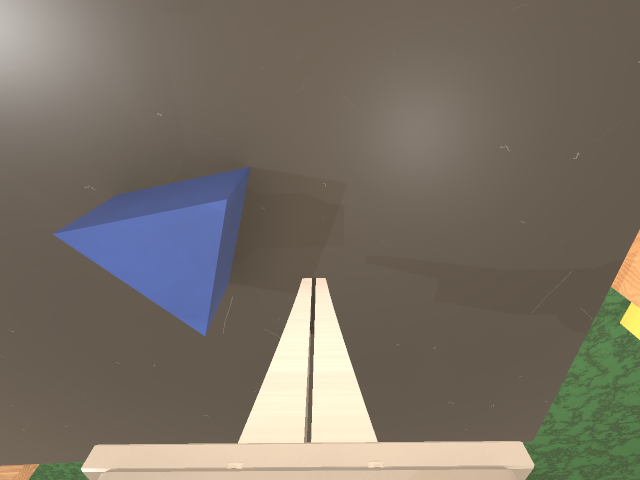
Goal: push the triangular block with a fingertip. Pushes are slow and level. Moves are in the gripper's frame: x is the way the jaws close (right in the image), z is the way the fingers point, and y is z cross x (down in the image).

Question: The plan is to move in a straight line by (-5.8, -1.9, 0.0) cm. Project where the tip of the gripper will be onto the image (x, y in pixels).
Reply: (193, 251)

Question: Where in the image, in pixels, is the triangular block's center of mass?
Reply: (183, 238)

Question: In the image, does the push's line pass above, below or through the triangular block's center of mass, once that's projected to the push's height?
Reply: Through it

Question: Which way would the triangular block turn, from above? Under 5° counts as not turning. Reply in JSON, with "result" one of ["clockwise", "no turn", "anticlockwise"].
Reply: {"result": "no turn"}
